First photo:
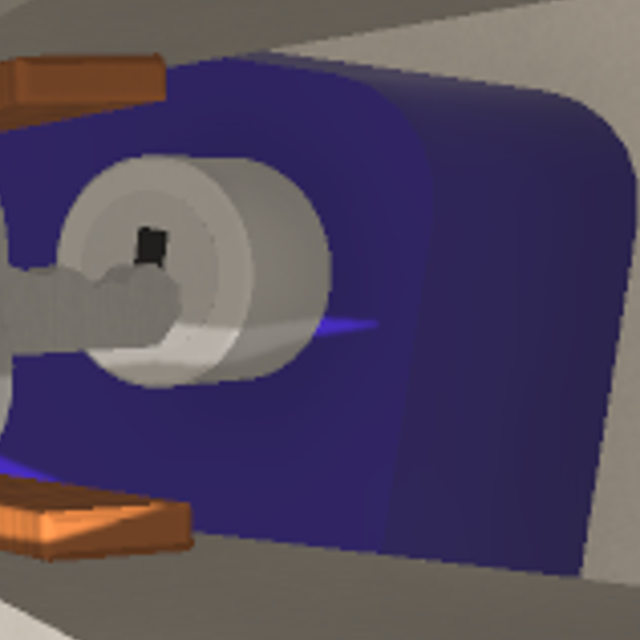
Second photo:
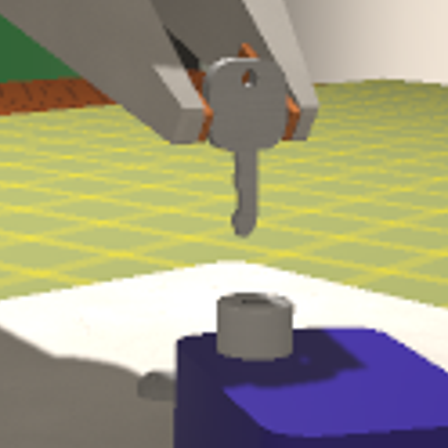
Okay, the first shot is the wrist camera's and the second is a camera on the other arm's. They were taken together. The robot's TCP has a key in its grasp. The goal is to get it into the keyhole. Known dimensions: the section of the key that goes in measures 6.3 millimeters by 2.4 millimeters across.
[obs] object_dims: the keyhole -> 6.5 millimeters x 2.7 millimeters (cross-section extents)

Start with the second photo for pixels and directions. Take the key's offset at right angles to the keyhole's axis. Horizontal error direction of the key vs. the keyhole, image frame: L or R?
L

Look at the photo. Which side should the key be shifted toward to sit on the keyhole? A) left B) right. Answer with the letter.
B

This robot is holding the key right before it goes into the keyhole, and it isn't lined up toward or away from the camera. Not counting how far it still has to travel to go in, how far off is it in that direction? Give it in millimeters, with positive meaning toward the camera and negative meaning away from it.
-10 mm

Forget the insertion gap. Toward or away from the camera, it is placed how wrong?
Too far away from the camera
